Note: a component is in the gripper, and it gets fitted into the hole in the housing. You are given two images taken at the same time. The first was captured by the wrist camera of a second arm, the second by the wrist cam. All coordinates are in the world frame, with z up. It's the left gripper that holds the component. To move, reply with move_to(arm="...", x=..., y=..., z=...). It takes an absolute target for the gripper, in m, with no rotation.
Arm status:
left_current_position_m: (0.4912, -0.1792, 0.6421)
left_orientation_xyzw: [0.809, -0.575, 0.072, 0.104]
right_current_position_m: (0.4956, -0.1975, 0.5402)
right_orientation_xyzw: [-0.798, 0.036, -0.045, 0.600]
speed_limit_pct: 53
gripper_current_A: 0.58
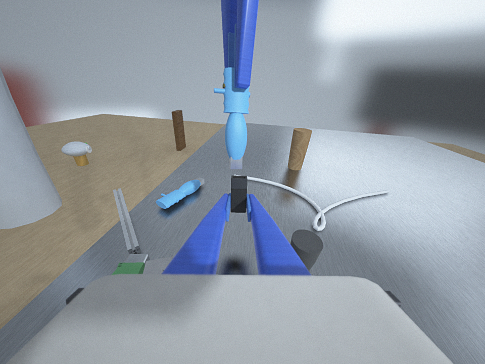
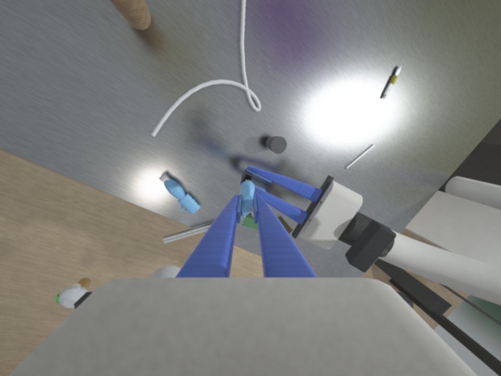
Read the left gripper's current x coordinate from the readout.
0.4912 m
